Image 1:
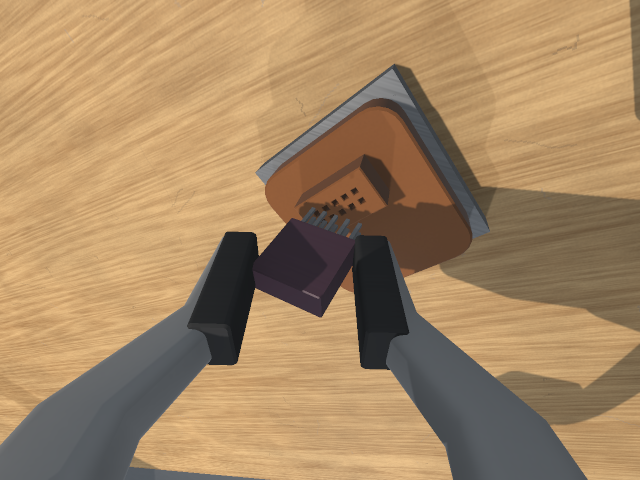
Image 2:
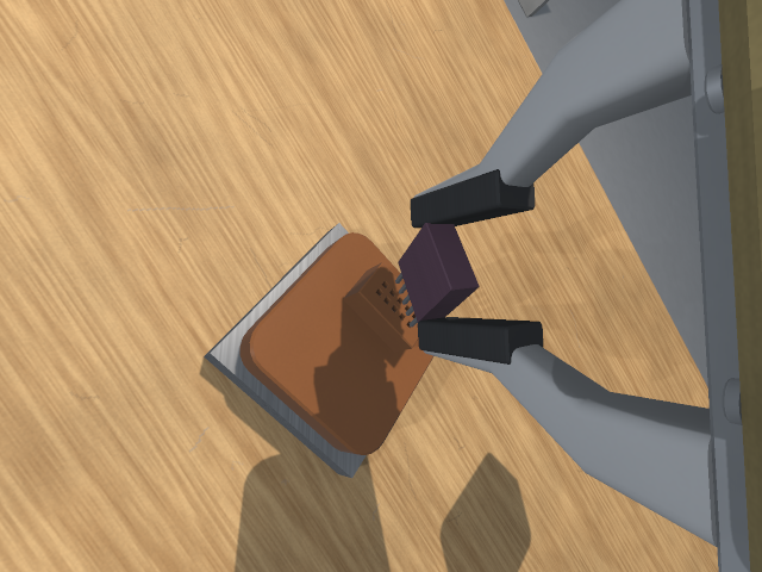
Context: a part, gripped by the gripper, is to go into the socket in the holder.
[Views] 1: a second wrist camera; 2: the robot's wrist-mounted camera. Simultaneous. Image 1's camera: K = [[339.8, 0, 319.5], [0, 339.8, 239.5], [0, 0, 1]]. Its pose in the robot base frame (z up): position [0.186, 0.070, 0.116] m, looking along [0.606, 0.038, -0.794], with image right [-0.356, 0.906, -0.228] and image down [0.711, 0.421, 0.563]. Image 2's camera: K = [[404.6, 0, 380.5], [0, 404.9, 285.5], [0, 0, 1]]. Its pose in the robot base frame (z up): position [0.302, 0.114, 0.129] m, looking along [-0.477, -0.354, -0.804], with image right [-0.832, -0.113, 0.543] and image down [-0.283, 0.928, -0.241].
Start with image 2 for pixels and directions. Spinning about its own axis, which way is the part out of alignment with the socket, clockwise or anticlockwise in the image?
It's out clockwise.
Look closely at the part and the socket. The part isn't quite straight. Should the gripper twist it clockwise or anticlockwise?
anticlockwise
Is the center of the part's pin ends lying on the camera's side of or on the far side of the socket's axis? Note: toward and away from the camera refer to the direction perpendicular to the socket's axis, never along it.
Camera's side
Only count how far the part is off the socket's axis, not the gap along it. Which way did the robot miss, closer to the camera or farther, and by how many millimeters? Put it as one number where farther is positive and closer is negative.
-0.7 mm
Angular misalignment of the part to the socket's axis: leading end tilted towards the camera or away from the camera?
Away
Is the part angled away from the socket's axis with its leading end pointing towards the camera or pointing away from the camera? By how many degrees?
8° away
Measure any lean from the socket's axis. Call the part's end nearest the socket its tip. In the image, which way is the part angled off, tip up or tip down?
Tip down
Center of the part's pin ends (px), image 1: x=336, y=221
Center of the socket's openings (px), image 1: x=338, y=207
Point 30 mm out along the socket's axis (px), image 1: x=313, y=273
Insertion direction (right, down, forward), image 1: [0.23, -0.56, 0.79]
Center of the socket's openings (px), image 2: x=397, y=304
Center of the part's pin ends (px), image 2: x=409, y=302
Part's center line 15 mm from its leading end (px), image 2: x=431, y=277
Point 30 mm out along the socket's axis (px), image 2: x=468, y=279
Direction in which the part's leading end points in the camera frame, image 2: [-0.32, 0.46, 0.83]
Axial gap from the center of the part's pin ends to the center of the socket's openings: 6.5 mm
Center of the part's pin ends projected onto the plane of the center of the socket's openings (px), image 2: x=396, y=306
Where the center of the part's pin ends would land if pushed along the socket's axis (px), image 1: x=340, y=209
